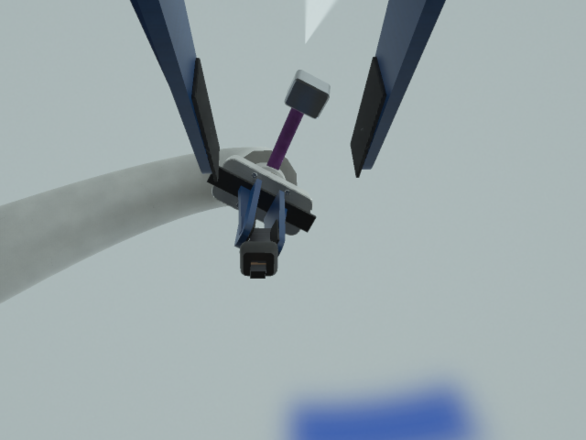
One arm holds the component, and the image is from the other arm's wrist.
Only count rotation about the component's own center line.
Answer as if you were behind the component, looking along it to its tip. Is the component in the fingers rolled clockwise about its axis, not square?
yes

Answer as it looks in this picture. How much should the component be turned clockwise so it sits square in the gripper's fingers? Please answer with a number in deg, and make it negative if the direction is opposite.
27

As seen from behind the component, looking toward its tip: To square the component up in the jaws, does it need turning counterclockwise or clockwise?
counterclockwise
